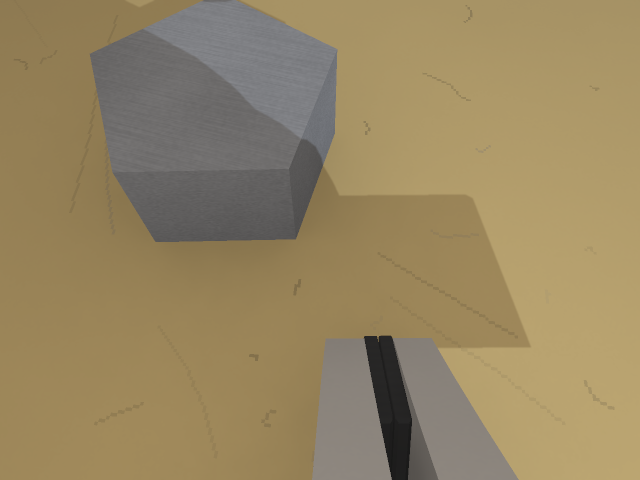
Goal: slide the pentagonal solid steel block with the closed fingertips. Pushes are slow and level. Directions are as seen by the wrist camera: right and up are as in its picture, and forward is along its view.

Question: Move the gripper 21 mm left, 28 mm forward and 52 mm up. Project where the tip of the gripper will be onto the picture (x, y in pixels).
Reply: (276, 116)

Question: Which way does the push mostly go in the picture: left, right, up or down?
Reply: up

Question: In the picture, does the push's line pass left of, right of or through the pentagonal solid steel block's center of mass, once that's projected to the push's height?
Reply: Right of it

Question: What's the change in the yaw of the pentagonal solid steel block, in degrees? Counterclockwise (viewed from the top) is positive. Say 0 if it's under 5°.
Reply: 29
